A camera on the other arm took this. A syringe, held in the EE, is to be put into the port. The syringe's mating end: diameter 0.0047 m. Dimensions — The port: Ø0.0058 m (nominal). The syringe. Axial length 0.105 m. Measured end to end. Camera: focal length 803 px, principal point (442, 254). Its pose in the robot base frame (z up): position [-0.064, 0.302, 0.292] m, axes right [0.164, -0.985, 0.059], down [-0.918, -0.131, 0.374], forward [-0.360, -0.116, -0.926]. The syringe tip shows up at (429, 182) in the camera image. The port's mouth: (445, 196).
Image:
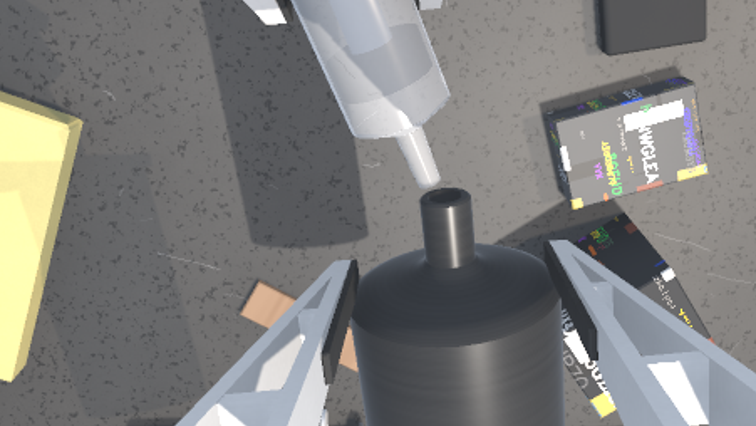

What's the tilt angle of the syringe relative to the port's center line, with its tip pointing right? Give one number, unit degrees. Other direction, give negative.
16

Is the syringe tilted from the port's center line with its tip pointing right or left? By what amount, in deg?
16° right

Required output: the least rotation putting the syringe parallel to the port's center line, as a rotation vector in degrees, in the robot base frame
[0, 4, -16]

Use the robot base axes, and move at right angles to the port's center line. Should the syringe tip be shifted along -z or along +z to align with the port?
+z

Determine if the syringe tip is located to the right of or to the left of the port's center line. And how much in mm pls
2 mm left

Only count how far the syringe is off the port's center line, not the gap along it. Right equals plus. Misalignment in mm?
-2 mm

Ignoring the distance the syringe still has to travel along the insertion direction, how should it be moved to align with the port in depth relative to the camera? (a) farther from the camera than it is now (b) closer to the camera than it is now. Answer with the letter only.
b

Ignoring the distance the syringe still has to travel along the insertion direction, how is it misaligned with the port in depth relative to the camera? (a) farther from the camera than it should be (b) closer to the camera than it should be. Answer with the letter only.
a

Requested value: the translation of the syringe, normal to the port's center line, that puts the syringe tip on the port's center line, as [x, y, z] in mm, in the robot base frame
[0.4, -2.1, 3.7]

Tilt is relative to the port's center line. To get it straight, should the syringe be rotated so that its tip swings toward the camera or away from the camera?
Toward the camera

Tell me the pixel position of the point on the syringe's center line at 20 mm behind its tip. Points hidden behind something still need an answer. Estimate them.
(383, 71)

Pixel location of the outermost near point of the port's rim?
(445, 202)

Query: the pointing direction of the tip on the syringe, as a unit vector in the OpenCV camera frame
[0.35, 0.81, 0.47]

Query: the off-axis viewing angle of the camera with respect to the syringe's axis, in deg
67

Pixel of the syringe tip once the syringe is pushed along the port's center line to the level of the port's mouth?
(430, 189)

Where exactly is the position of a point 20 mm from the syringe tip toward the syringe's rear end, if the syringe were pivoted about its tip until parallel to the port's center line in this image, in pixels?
(417, 61)
